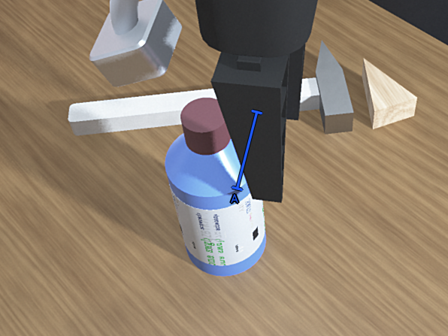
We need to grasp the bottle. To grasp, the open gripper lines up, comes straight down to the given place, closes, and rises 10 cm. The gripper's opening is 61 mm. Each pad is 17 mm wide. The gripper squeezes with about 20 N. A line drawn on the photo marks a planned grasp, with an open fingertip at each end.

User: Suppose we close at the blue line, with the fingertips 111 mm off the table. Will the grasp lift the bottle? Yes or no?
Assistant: No
